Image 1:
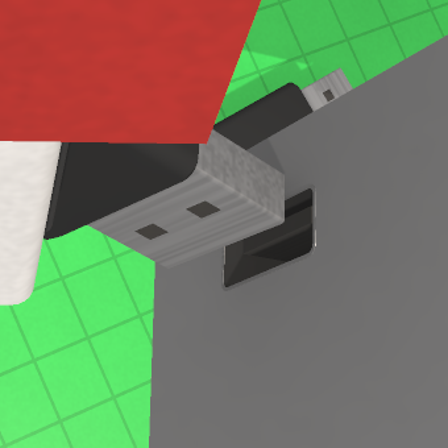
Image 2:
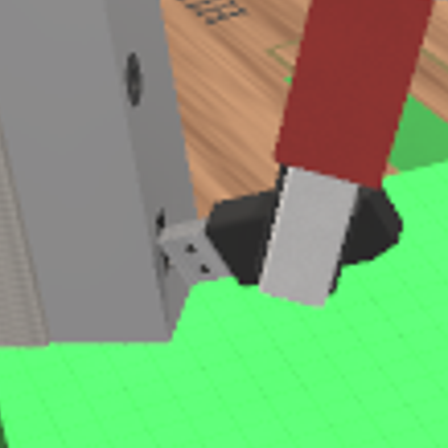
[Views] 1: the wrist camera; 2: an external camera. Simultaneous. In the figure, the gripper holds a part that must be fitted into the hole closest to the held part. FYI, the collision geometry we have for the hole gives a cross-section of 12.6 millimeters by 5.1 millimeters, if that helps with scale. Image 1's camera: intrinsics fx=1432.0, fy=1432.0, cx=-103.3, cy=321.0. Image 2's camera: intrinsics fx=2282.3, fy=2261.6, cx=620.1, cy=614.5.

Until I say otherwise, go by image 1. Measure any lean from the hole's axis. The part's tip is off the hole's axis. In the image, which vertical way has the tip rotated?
Down
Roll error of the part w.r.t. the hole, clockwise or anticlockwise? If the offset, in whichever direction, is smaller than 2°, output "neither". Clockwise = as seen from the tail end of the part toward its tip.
Anticlockwise
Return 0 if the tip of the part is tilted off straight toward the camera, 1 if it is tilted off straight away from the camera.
1
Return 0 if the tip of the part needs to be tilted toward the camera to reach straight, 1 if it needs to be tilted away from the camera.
0
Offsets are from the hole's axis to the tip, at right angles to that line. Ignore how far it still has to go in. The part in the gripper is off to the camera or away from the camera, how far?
Away from the camera, 2.9 mm.
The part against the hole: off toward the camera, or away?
away
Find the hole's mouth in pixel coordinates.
(266, 240)
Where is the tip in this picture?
(225, 223)
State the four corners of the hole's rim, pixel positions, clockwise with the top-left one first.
(225, 229), (313, 186), (313, 251), (223, 289)
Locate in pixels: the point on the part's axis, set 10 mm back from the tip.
(140, 173)
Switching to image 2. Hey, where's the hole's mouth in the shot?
(164, 241)
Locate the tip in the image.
(175, 257)
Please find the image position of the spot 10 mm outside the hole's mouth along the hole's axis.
(214, 242)
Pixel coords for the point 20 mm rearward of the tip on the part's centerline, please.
(263, 238)
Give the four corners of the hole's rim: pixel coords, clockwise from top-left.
(161, 207), (172, 262), (166, 276), (155, 220)
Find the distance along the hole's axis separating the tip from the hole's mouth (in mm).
2.3
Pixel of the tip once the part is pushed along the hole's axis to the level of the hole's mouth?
(164, 257)
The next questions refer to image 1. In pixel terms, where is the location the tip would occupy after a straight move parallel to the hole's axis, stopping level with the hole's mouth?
(250, 228)
